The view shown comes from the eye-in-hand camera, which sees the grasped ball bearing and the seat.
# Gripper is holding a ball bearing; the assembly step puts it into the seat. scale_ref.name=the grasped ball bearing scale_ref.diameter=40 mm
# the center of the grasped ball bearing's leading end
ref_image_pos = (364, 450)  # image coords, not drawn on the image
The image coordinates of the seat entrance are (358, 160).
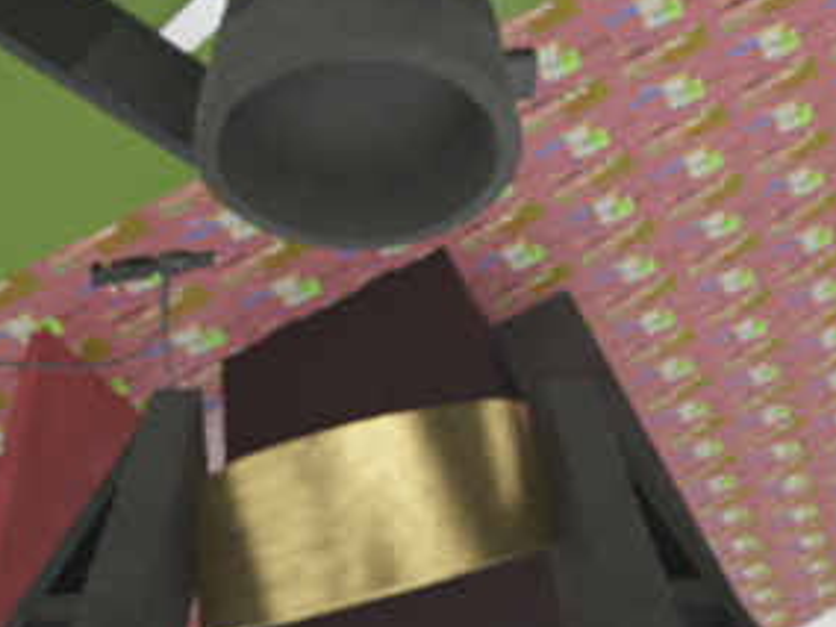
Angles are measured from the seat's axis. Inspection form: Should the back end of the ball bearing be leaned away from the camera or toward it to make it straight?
The back end should be leaned 12° toward the camera.
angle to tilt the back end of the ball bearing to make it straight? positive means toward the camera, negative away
+12°
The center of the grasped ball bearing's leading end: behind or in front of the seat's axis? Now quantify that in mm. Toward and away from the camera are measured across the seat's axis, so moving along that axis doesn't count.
Behind, 13.7 mm
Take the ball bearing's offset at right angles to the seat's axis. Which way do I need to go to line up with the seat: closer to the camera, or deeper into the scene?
Closer to the camera.
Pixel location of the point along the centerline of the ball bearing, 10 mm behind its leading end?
(381, 557)
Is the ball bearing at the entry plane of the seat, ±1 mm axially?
No
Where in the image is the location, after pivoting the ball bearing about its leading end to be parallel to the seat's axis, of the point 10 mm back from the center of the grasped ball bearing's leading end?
(364, 556)
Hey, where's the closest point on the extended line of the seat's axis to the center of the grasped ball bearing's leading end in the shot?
(358, 401)
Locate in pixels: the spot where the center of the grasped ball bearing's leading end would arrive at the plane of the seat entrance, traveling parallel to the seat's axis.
(363, 216)
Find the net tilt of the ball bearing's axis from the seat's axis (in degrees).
16 degrees
